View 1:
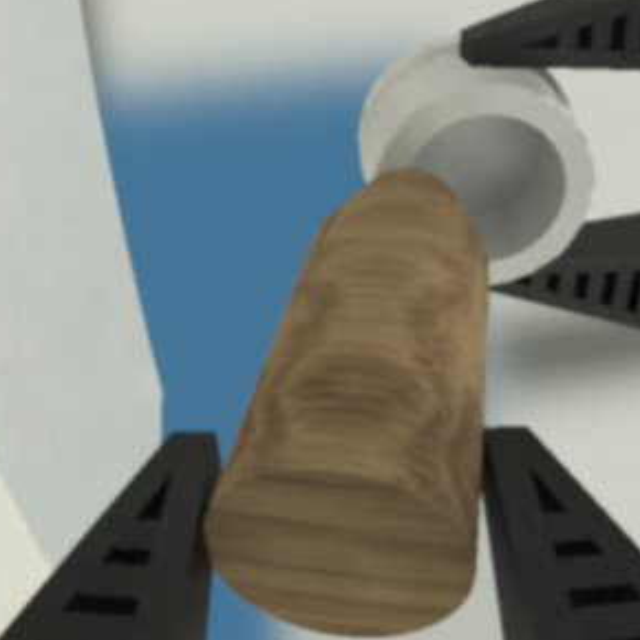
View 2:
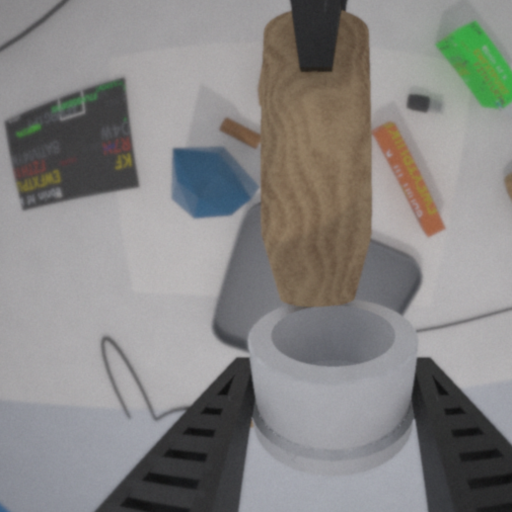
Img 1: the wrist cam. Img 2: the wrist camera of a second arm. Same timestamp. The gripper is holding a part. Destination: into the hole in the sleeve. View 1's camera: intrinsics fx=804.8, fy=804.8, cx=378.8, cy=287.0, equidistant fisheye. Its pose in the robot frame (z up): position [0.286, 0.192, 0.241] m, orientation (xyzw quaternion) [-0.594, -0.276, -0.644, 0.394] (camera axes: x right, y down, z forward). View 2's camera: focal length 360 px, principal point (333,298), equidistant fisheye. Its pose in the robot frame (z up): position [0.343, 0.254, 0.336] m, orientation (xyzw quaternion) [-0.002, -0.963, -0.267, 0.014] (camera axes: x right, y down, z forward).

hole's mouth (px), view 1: (486,191)
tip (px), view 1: (408,220)
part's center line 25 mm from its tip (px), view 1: (389,314)
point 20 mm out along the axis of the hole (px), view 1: (511,258)
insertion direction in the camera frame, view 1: [-0.05, -0.55, 0.84]
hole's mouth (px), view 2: (333,331)
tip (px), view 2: (317,297)
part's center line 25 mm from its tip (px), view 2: (316,188)
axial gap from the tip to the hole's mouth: 2.4 mm
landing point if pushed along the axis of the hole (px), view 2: (317,306)
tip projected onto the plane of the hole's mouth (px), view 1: (407,213)
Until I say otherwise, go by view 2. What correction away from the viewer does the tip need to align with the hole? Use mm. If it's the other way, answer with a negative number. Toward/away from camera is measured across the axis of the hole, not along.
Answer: -12.2
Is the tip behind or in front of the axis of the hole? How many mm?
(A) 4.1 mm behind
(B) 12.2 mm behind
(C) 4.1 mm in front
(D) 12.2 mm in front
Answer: B
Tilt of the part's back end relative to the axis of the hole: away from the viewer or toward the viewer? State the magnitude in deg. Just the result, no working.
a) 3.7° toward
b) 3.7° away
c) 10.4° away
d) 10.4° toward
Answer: c
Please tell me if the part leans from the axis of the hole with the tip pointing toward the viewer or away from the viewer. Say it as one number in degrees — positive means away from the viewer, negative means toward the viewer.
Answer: -10.4
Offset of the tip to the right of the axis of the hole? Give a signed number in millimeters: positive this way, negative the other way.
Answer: -3.3
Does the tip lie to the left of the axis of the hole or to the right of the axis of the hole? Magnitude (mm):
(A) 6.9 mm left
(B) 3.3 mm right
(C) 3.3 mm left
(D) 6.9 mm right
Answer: C
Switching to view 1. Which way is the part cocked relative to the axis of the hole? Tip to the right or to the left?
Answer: right
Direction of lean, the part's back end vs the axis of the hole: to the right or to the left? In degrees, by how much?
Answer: 10.0° left
